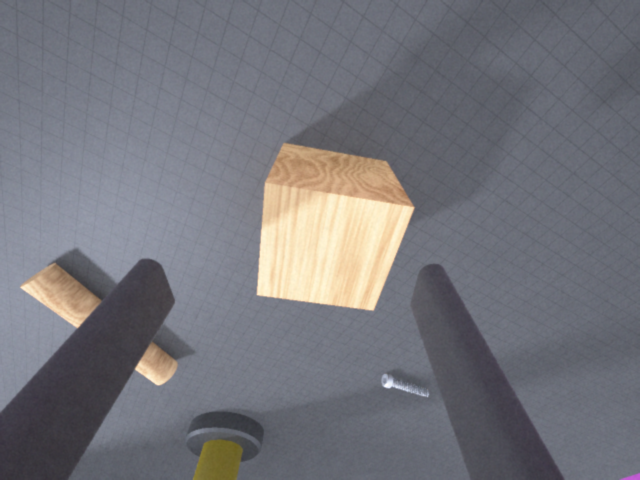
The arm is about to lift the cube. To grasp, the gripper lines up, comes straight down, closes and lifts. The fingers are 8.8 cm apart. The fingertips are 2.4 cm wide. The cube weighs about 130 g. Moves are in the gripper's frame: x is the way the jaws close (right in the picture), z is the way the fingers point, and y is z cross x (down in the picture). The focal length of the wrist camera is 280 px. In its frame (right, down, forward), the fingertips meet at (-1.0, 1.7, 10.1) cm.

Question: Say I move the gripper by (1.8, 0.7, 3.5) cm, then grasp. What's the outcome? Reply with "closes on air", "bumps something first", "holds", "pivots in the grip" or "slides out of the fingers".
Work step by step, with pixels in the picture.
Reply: Open fingertips: (244, 247) and (428, 250)
Their height above the table: 5.1 cm
Way in: clear.
The fingers overlap it by 0.8 cm from their tips.
Width at the pads: 6.2 cm
Once gripped, the pads press on it about 5° from head-on.
Weight: about 130 g
Center of mass: (326, 223), 0.2 cm horizontally from the middle of where it's gripped
The pads can hold that.
Answer: holds
